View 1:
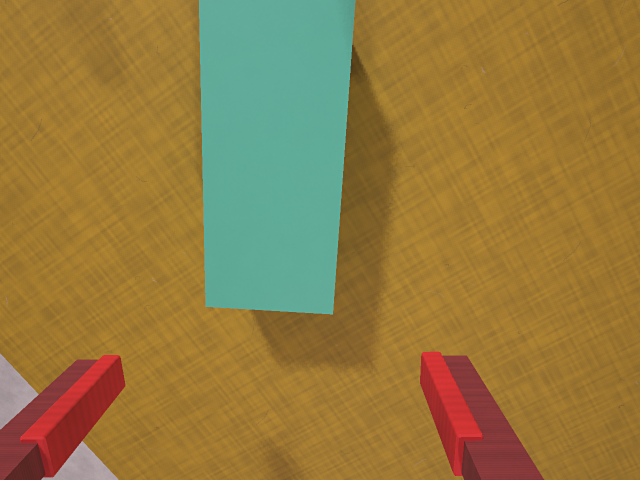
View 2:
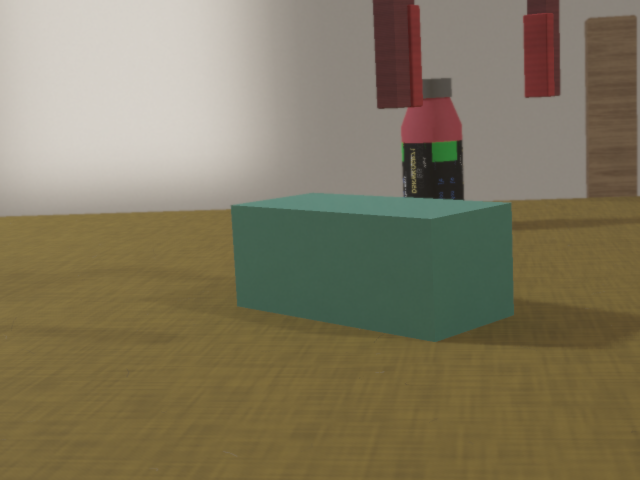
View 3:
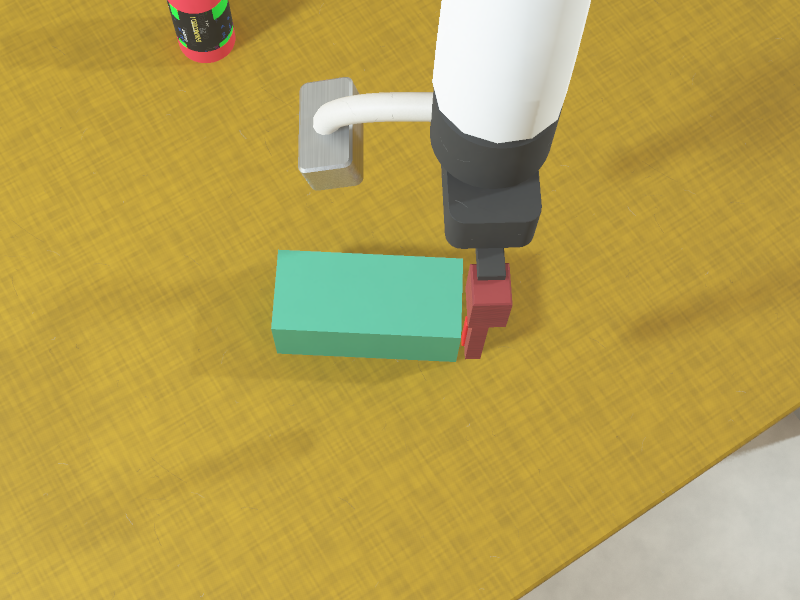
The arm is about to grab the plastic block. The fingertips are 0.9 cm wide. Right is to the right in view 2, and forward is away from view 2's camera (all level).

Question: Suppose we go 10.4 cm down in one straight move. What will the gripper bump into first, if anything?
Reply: The table
